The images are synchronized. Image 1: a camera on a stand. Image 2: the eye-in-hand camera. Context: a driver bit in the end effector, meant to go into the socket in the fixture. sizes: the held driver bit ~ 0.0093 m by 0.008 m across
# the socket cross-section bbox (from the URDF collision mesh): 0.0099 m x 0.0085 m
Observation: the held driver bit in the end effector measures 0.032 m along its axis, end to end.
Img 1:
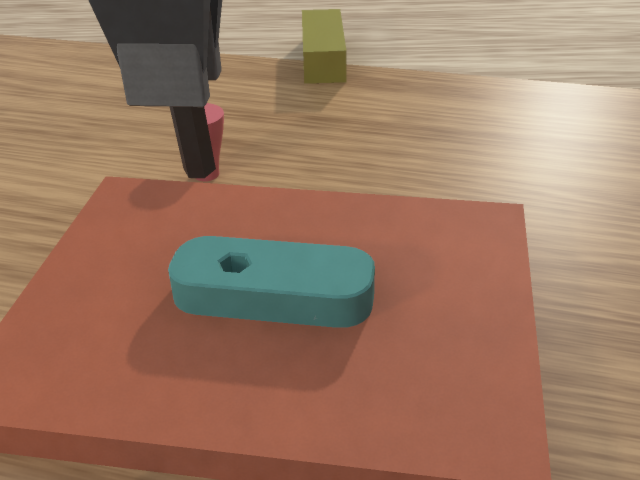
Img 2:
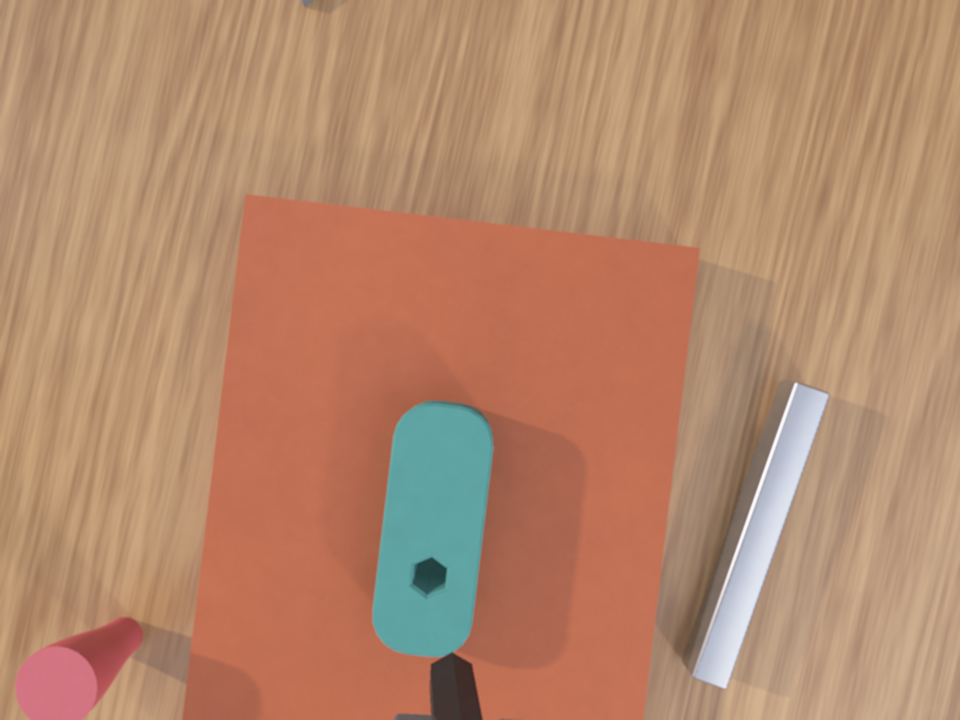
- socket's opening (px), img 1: (234, 262)
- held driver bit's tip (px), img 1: (200, 170)
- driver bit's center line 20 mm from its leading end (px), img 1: (187, 110)
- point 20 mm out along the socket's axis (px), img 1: (228, 210)
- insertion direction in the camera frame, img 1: [0.02, 0.80, 0.59]
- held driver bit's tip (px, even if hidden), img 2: (450, 674)
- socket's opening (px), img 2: (429, 576)
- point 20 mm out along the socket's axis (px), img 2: (421, 608)
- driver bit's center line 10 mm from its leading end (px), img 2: (454, 704)
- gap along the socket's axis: 3.84 cm
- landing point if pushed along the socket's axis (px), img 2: (458, 597)
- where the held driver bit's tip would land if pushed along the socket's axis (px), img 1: (214, 277)
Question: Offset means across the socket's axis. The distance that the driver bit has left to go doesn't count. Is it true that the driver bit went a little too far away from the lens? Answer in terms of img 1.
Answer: No
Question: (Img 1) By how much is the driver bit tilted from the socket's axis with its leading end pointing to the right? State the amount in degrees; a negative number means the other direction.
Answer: 3
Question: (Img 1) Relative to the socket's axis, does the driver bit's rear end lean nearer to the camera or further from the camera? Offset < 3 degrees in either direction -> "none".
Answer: nearer
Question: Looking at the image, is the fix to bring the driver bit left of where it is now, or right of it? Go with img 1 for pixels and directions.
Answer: The fix is to bring it right.
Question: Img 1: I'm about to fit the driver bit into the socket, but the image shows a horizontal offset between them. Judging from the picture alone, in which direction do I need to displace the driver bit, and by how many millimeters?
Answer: Right, 6.8 mm.
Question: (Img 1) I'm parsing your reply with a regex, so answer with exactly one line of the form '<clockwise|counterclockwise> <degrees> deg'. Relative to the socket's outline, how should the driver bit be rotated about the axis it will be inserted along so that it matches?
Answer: clockwise 4 deg
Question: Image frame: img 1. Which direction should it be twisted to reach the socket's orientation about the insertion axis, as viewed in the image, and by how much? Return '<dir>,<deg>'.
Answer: clockwise,4
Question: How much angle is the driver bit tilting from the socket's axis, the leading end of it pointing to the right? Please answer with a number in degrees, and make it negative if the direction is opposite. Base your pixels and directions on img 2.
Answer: -7
